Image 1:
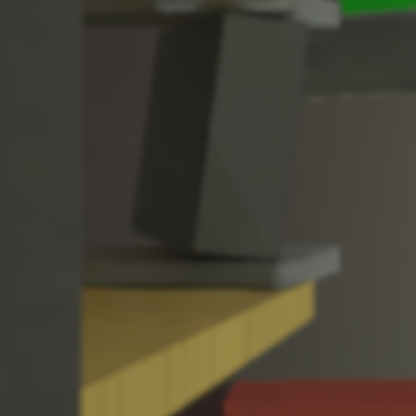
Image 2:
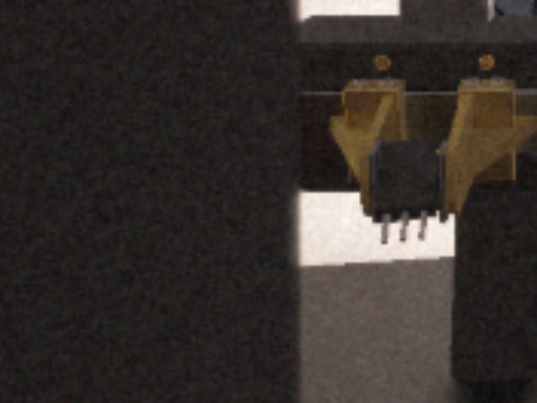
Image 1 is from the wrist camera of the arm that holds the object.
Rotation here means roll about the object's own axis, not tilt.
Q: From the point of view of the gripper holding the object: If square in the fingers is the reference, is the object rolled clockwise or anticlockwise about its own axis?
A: clockwise
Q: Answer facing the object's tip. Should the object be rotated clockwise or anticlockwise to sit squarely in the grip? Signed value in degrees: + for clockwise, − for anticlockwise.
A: +8
